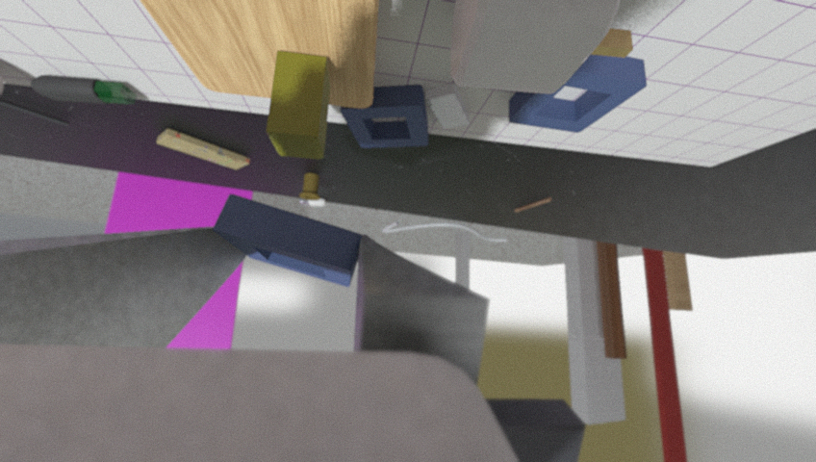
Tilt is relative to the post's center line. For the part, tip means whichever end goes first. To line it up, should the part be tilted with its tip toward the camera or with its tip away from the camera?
Tilt it 2° with its tip toward the camera.

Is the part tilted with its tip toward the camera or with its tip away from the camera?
It's tilted 2° with its tip away from the camera.

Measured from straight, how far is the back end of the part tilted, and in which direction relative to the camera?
2°, toward the camera

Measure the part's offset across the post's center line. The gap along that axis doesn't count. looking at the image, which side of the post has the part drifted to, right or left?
right

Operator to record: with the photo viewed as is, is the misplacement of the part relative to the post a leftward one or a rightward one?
Rightward

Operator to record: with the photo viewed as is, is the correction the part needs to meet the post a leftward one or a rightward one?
Leftward

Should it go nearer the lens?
No

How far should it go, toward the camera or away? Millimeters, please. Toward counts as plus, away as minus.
-3.5 mm

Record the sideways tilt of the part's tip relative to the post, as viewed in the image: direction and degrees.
Right, 14°

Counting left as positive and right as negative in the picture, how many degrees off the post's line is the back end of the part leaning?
14°
